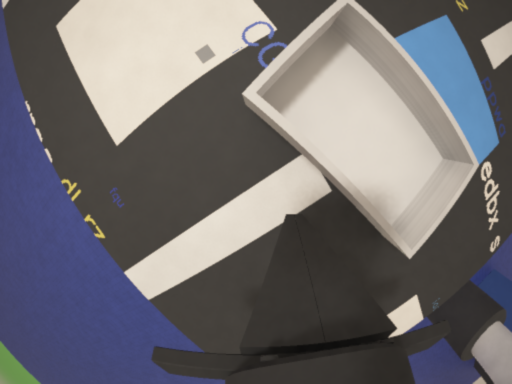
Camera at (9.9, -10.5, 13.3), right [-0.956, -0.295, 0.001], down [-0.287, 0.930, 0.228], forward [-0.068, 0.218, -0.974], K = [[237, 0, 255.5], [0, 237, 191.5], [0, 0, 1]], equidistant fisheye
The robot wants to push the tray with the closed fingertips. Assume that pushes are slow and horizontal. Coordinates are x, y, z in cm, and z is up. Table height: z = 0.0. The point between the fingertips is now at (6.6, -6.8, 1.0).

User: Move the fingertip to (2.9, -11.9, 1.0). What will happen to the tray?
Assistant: It slides, and turns counterclockwise by about 20° (seen from above).
